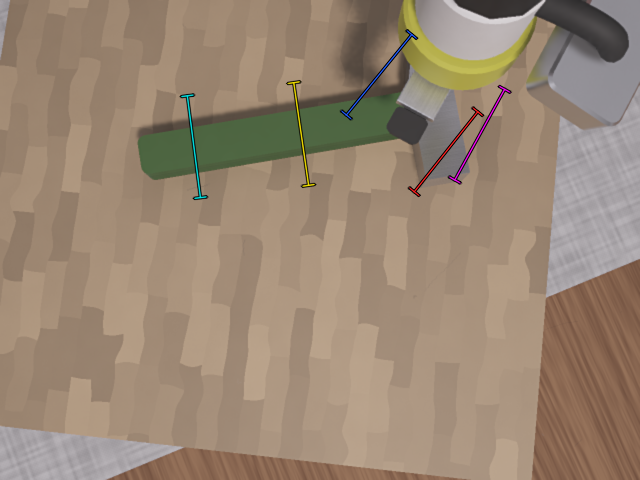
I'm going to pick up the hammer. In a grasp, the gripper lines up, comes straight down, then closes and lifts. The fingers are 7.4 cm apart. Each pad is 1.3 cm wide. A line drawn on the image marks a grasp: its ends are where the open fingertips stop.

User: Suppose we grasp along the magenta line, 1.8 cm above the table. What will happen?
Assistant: A finger hits the hammer on the way in.
